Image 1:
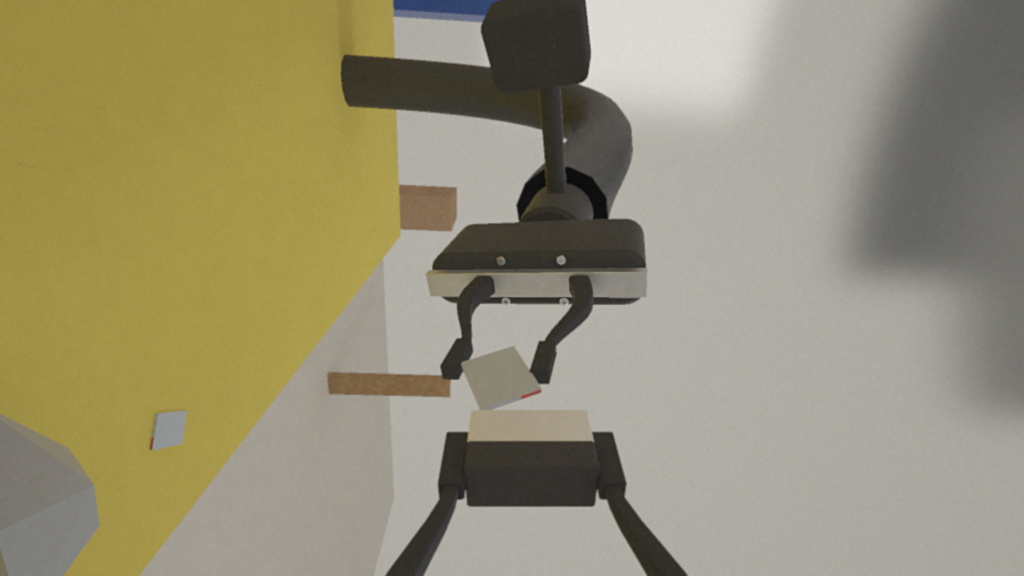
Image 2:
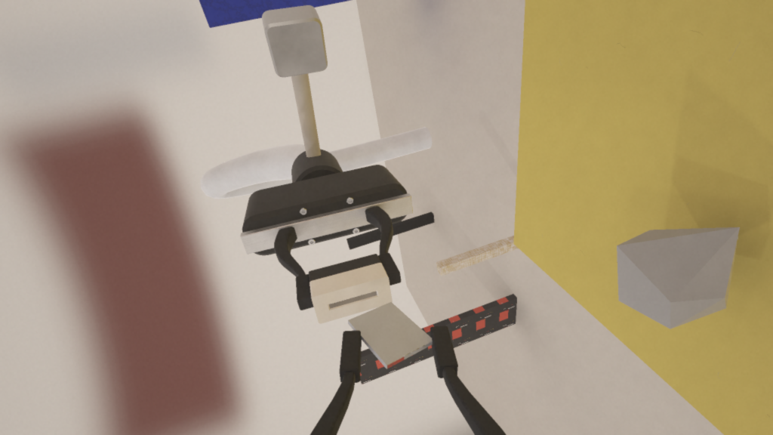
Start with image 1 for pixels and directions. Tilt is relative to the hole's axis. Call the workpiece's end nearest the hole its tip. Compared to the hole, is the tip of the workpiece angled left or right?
Right.

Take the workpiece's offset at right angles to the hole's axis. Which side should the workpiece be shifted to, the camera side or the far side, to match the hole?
The far side, 1.5 mm.

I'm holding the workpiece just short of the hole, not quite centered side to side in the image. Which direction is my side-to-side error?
Leftward.
